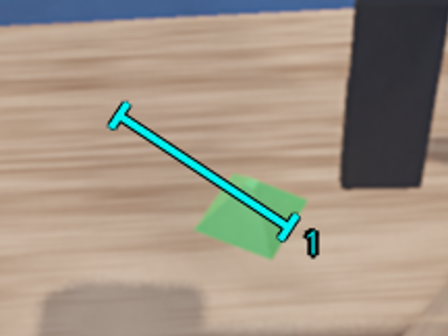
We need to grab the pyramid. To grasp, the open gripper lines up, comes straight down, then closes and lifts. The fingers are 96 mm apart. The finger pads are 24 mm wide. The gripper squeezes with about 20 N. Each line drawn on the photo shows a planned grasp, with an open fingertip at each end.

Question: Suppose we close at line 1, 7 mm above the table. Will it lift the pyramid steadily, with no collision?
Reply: No.
